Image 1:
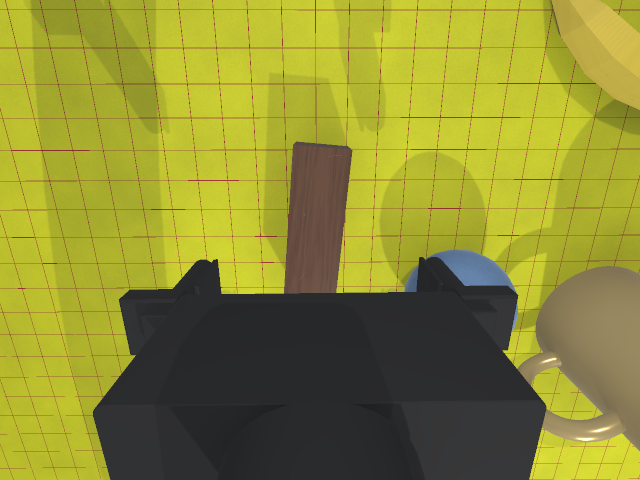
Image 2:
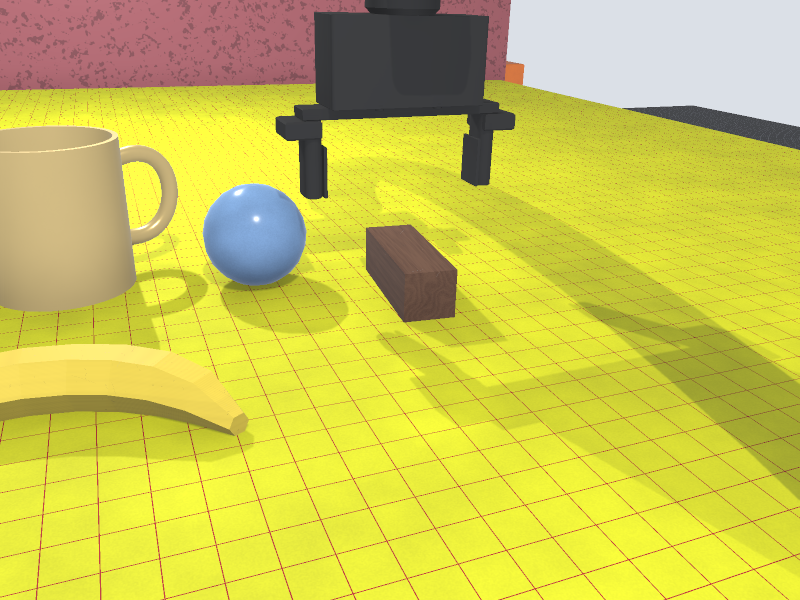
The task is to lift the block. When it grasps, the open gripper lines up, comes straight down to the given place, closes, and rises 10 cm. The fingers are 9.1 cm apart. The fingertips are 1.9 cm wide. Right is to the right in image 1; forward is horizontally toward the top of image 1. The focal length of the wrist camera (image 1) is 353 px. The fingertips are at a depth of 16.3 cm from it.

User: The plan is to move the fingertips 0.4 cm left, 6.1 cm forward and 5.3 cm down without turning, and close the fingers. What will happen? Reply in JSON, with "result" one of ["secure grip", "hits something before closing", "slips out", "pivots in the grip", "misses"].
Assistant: {"result": "secure grip"}

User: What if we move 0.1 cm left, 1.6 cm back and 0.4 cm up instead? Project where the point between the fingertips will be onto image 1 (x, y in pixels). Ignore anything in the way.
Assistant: (316, 311)

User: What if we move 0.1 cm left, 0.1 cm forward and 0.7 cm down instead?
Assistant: (317, 269)

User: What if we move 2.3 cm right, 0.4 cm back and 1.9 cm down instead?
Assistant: (362, 267)

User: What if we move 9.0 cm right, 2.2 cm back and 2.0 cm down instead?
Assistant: (486, 299)
